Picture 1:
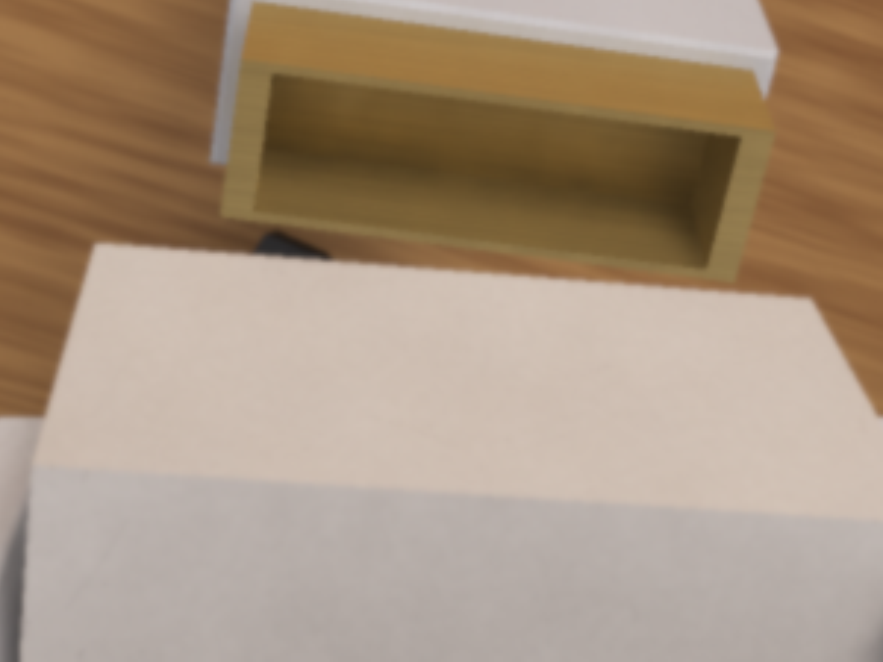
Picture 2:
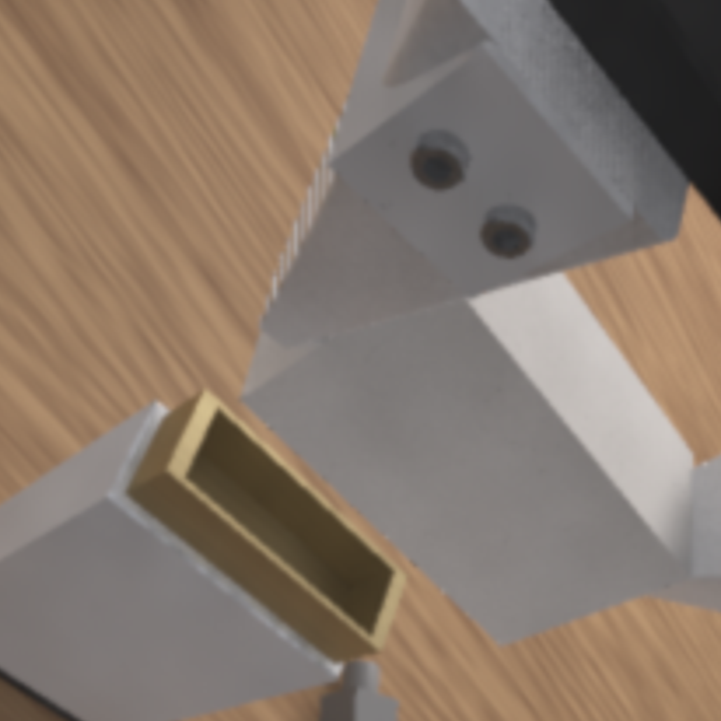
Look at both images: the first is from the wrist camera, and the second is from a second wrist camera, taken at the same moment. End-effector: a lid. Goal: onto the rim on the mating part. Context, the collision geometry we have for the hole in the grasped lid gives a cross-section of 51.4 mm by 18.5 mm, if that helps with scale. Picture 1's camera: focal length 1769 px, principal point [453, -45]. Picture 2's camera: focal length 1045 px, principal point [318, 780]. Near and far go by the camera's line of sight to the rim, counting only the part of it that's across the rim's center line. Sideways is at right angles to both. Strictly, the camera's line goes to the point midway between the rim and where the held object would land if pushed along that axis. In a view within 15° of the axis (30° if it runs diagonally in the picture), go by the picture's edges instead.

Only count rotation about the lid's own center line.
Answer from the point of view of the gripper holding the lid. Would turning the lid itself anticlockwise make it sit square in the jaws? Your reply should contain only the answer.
yes
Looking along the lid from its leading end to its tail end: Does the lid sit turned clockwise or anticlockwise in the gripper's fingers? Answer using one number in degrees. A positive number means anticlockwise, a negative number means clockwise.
+7
